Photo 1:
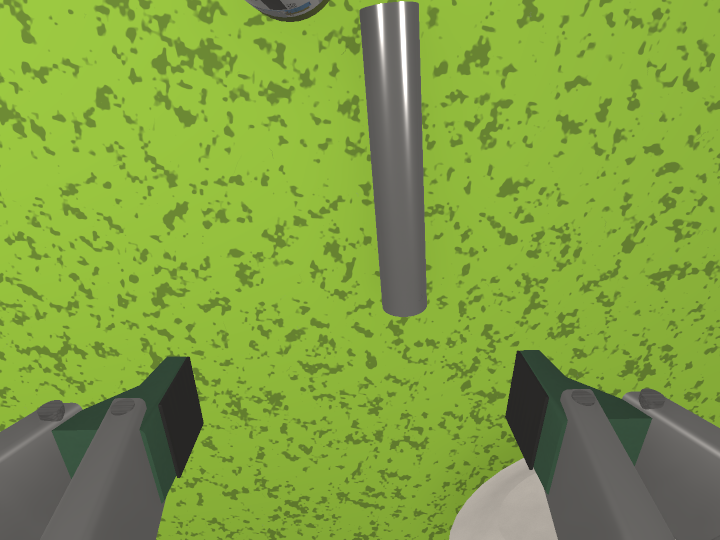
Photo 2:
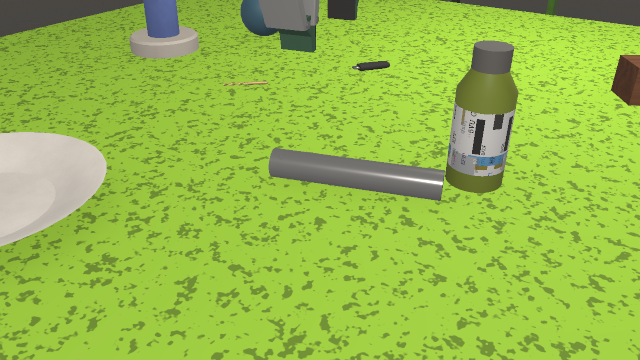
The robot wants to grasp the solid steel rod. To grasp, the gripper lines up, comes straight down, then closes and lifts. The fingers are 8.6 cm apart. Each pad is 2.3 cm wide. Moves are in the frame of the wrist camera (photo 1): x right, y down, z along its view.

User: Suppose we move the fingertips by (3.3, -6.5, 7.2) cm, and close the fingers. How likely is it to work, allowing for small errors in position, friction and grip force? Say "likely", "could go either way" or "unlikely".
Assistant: unlikely
